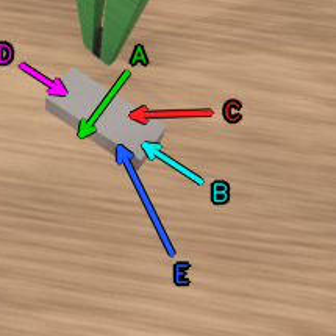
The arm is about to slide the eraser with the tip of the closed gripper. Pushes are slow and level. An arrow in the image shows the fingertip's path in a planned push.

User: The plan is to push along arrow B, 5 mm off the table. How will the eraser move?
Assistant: It slides along with almost no turn.
